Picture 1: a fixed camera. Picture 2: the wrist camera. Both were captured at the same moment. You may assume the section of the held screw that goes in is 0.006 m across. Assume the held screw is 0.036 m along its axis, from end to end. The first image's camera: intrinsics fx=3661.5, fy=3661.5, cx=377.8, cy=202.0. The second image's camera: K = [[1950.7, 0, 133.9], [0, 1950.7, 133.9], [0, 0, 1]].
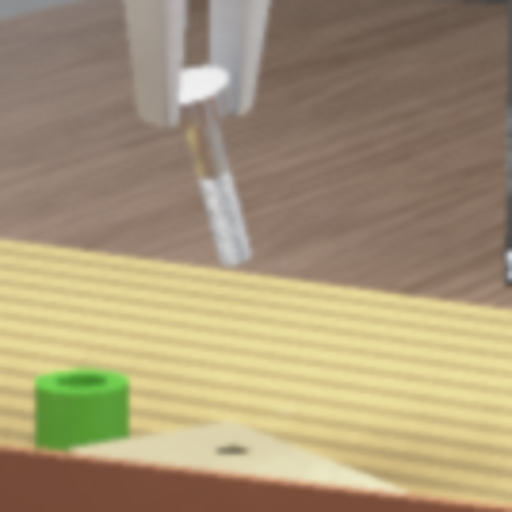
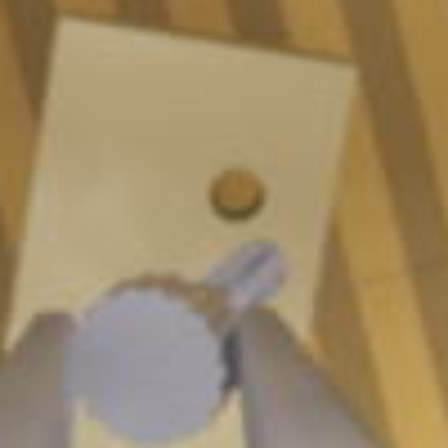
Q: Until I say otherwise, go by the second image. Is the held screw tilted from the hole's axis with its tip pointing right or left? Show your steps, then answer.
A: Tip at (261, 266)
30 mm back along its center line: (167, 349)
If it were straight, that would be at (281, 345)
The difference has a component of 112.9 px left
At about 11.4 px/mm, that's 112.9 / 11.4 = 9.9 mm
Its back end leans asin(9.9 / 30) = 19° that way, so its tip points right
Answer: right
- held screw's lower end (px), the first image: (236, 258)
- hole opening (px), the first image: (231, 450)
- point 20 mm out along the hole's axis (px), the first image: (231, 346)
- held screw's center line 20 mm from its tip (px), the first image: (211, 162)
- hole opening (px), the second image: (236, 195)
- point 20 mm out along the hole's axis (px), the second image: (245, 229)
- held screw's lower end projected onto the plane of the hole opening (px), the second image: (244, 197)
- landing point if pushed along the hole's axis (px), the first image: (236, 450)
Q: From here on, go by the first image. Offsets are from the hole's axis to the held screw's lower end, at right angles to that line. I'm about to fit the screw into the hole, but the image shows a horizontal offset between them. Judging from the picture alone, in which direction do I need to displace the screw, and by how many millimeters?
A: Left, 0.9 mm.
